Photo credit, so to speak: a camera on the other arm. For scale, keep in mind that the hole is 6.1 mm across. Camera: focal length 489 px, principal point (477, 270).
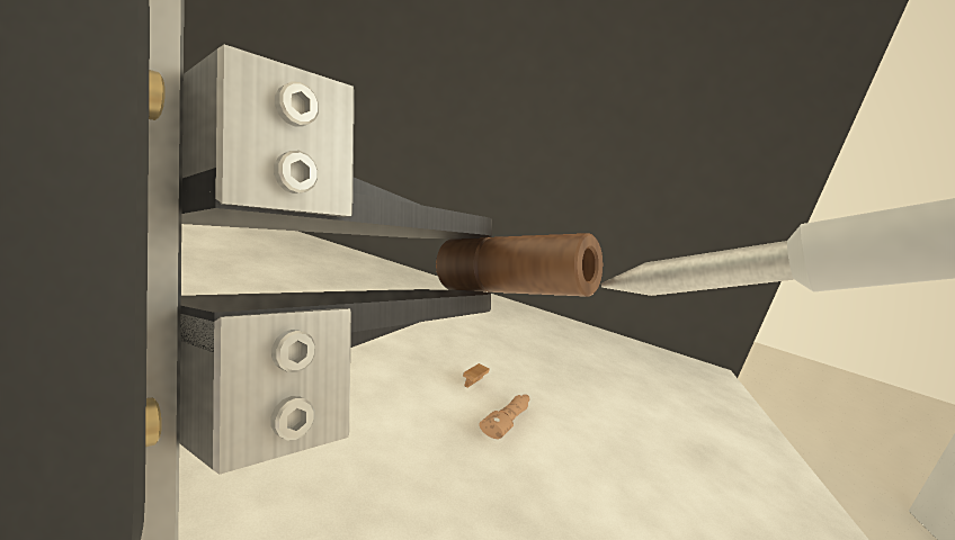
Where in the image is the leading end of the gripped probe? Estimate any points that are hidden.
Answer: (602, 285)
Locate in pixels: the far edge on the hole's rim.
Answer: (597, 265)
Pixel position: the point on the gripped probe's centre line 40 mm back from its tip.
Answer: (883, 247)
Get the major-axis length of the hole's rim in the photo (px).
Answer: 33 px
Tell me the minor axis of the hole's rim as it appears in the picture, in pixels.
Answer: 14 px
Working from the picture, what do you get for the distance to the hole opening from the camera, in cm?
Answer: 9.2 cm
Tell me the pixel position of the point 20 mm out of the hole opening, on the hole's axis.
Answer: (708, 265)
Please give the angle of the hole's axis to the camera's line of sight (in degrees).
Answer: 65 degrees
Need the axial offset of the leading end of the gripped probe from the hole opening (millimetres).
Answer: 2 mm
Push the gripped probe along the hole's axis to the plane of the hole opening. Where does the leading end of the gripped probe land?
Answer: (593, 284)
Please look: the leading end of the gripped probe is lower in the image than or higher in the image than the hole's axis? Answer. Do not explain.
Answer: lower
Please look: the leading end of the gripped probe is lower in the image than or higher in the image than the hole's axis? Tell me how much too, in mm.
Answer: lower, 4 mm
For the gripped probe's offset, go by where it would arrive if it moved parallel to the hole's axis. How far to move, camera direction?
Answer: 1 mm toward the camera.
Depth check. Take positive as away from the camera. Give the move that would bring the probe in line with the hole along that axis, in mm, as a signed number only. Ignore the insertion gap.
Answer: -1
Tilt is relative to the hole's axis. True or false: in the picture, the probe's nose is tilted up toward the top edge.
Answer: False
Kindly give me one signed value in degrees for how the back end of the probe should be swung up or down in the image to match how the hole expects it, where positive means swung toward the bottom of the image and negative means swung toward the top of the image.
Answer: +9°
